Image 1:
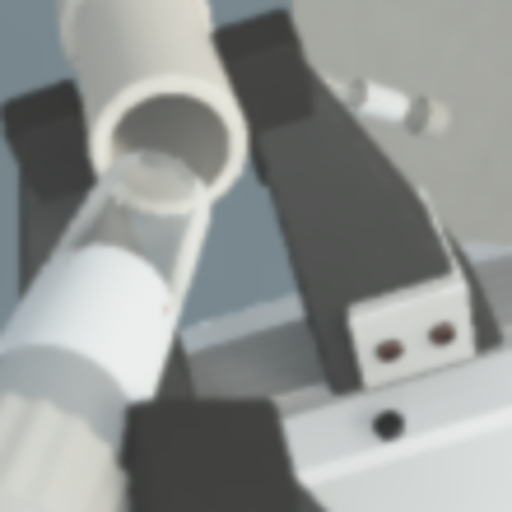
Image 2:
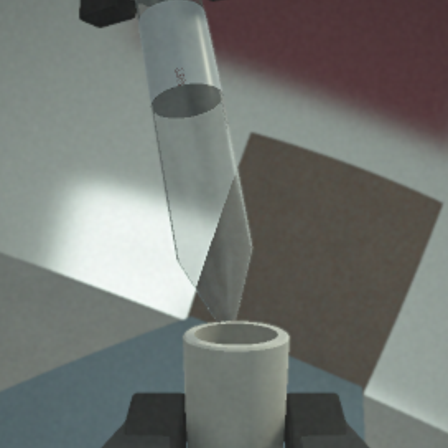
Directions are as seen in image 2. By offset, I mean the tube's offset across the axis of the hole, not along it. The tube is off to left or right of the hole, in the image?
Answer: Left
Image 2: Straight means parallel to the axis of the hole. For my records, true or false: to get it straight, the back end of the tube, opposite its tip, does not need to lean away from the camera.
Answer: True
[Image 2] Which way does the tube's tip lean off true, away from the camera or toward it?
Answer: Toward
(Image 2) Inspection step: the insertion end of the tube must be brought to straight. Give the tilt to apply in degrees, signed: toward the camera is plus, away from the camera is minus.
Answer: -15°
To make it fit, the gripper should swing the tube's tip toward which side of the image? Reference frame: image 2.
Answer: Left
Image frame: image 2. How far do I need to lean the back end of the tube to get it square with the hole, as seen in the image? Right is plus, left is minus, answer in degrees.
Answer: 10°
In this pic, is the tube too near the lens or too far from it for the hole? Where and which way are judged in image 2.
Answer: Too near
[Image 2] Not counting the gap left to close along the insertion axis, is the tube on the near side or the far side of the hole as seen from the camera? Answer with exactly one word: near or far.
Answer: near
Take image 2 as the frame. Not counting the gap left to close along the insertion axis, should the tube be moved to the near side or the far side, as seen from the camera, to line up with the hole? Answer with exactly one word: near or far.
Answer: far
